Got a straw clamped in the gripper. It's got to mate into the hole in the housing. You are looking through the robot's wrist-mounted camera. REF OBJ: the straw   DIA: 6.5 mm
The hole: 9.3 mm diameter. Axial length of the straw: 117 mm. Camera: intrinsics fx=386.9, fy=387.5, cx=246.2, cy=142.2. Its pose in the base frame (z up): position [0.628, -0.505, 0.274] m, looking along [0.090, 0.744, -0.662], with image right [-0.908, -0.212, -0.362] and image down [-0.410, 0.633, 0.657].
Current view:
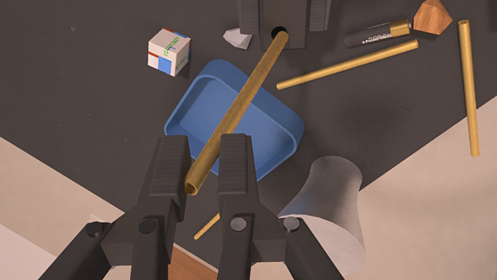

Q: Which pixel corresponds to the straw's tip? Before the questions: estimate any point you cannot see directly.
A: (282,36)
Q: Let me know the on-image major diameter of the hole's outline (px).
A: 17 px
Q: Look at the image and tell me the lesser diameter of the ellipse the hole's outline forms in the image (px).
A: 15 px
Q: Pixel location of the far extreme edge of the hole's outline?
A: (280,41)
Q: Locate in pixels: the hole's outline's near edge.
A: (278,26)
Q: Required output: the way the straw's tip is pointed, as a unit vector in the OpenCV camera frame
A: [0.34, -0.63, 0.70]
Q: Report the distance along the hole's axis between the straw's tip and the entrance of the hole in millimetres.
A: 3.5 mm
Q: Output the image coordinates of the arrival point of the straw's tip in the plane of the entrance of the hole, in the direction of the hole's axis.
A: (282,33)
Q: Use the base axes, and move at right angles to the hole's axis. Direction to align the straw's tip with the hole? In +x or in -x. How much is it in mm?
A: +x, 1.5 mm
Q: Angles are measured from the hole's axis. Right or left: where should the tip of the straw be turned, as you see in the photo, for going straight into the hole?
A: left
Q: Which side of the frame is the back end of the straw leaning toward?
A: Left
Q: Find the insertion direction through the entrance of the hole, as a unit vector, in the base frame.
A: [0.35, 0.14, -0.93]
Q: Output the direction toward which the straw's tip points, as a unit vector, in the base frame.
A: [0.01, 0.05, -1.00]
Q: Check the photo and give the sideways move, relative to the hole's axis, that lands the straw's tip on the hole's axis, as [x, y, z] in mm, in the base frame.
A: [1.5, 0.5, 0.6]
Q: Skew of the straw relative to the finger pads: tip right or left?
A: Right
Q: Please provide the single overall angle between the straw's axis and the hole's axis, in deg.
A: 20.4 deg
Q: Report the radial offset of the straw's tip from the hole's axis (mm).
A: 1.7 mm
